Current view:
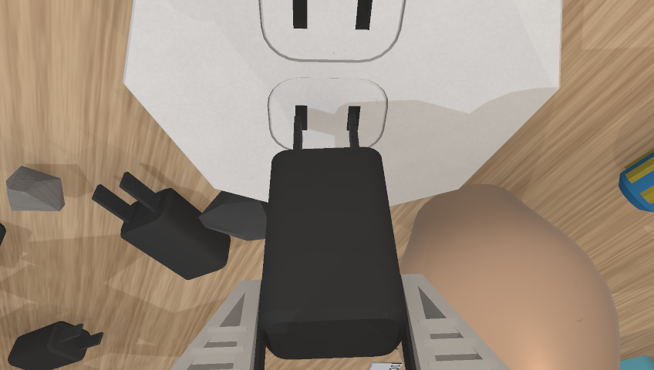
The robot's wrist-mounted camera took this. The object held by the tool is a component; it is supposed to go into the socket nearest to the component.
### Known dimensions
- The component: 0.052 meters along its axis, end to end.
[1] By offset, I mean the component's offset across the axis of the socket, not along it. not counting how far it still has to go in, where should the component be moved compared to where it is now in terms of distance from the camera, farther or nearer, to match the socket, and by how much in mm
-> farther, 1 mm
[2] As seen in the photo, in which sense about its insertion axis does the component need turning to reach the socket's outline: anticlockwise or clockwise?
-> clockwise
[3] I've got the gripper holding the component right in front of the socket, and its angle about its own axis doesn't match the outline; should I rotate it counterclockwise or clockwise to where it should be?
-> Rotate it 3° clockwise.
